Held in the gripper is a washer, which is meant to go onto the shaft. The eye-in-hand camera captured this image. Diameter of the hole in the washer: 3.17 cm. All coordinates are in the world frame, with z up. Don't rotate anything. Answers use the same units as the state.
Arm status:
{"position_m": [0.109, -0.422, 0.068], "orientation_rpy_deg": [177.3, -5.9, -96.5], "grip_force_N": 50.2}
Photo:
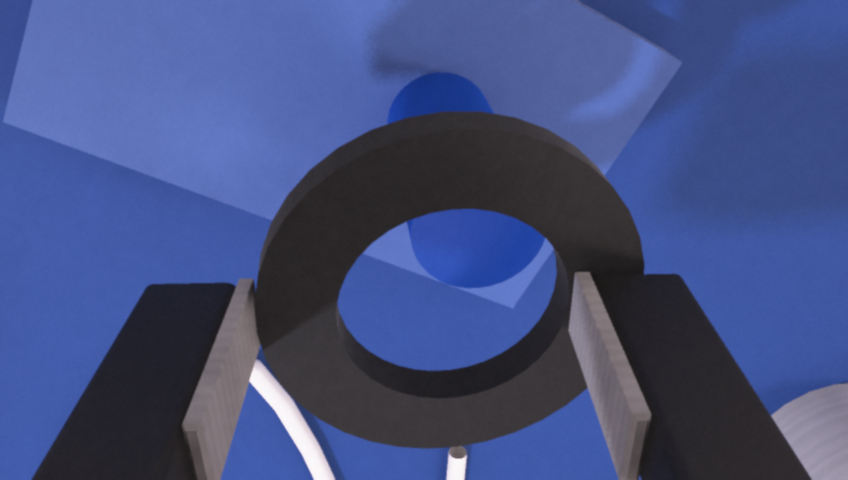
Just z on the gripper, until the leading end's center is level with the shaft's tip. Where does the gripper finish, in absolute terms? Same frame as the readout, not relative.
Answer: [0.109, -0.422, 0.058]
